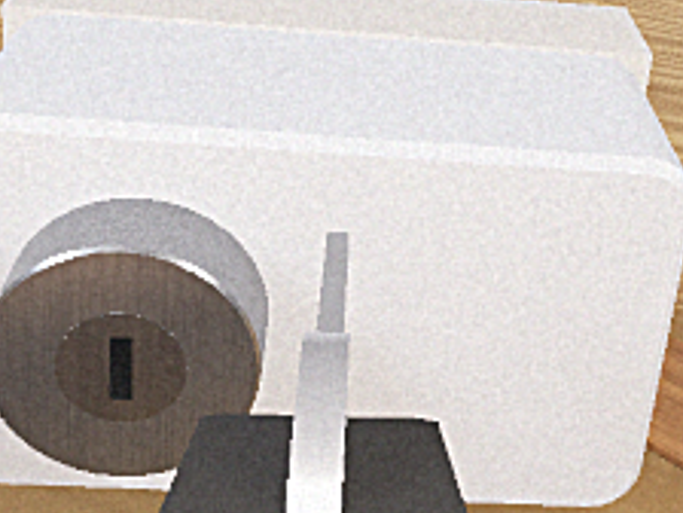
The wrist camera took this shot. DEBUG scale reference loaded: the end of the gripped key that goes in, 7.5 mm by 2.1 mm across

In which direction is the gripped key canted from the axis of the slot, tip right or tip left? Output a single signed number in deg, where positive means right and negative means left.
3
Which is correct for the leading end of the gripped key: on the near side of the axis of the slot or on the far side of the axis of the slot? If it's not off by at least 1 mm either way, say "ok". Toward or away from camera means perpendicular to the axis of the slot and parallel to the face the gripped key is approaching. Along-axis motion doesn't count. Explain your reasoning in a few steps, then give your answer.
Tip at (337, 257), slot at (121, 368)
Gap along the axis ≈ 4.5 mm
Pushed straight in, it lands at (338, 232)
Its miss has a component of 166.9 px to the near side
Scale that way ≈ 8.38 px/mm
Offset = 166.9 / 8.38 = 19.9 mm
Final answer: near side
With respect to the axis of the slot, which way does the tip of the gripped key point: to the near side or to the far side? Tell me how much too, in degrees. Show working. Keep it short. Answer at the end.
If it were straight, the gripped key would be seen about 33° from end-on
It's seen about 23° from end-on
Its tail end leans 33 - 23 = 10° to the near side, so its tip points to the far side
Final answer: far side, 10°
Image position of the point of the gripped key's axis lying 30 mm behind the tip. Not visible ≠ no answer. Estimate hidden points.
(322, 426)
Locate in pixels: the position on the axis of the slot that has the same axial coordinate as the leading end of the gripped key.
(112, 397)
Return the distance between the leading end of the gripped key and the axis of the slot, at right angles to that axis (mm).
27.5 mm
